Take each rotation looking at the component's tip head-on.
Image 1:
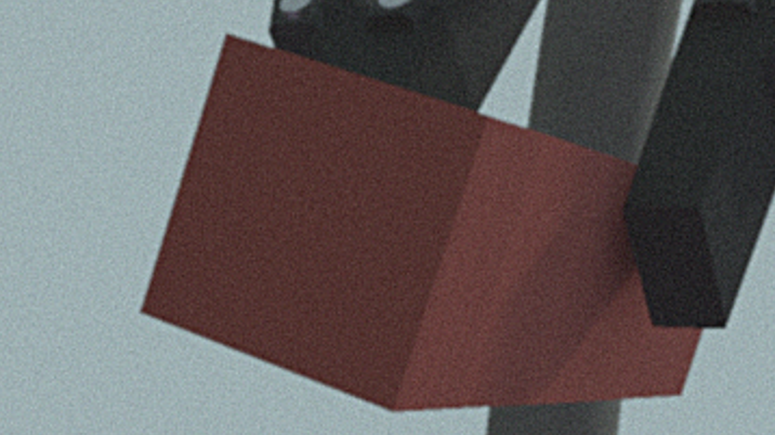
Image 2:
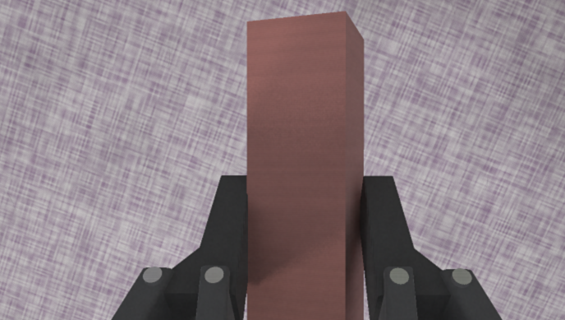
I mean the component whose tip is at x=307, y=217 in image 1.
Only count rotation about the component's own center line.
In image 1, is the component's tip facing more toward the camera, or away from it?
toward
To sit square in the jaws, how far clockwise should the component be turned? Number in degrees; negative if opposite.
-17
